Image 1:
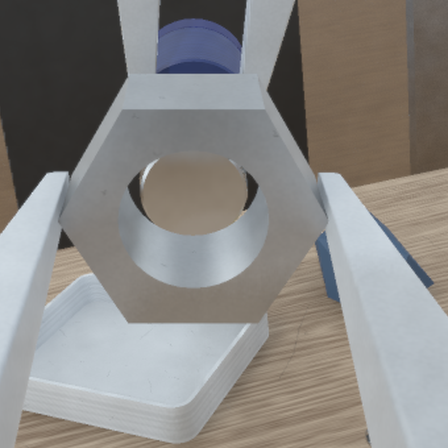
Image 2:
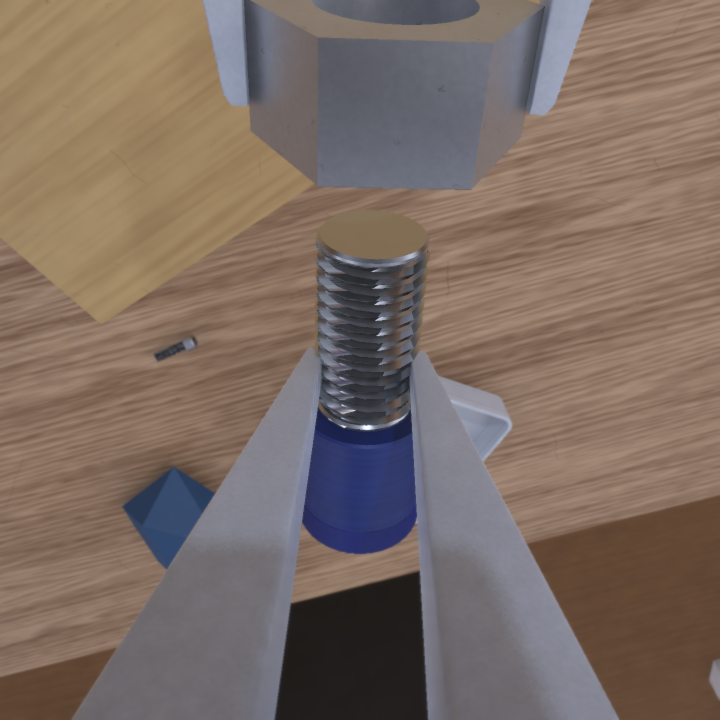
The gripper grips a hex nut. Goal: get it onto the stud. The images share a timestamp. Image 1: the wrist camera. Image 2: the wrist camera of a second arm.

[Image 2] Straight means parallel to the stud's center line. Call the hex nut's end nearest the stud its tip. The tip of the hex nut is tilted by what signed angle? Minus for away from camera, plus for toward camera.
-3°

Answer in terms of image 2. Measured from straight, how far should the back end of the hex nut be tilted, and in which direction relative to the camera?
3°, away from the camera

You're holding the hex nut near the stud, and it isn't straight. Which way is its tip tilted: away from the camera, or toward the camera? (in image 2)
away

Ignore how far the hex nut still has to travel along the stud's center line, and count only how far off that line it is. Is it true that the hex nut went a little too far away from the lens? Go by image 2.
No

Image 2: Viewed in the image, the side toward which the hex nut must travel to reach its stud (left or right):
Left

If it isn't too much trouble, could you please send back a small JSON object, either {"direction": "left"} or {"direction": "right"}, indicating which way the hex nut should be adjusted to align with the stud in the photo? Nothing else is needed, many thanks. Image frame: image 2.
{"direction": "left"}

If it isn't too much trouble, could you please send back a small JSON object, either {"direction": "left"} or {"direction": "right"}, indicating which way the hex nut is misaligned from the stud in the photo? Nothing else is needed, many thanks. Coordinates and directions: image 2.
{"direction": "right"}
